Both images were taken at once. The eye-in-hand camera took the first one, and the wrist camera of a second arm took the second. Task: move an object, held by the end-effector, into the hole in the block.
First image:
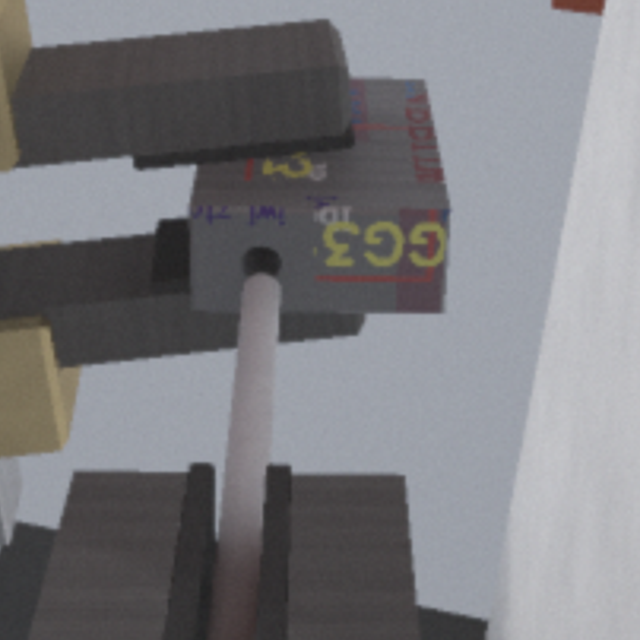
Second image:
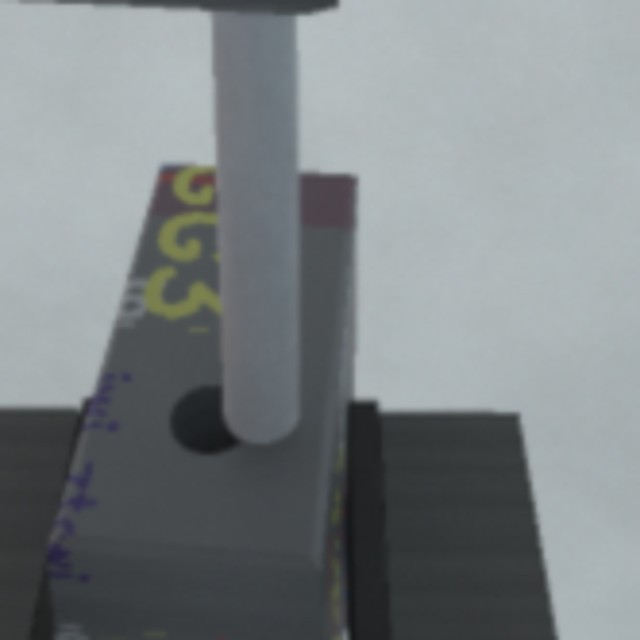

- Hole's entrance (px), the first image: (261, 263)
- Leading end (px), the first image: (261, 289)
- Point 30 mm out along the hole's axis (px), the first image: (244, 462)
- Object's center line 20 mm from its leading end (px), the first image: (251, 414)
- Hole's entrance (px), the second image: (210, 418)
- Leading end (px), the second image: (262, 410)
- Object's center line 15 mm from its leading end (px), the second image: (258, 202)
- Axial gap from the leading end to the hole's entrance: 0.8 mm
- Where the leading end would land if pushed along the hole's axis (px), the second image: (262, 421)
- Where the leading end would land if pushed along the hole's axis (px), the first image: (262, 285)
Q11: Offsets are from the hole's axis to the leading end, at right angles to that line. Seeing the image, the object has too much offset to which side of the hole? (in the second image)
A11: The right
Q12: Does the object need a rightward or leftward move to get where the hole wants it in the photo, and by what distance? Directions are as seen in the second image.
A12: Leftward, 2.9 mm
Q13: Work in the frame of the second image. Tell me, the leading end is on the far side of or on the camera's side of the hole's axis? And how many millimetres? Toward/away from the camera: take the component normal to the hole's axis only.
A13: 0.4 mm to the camera's side
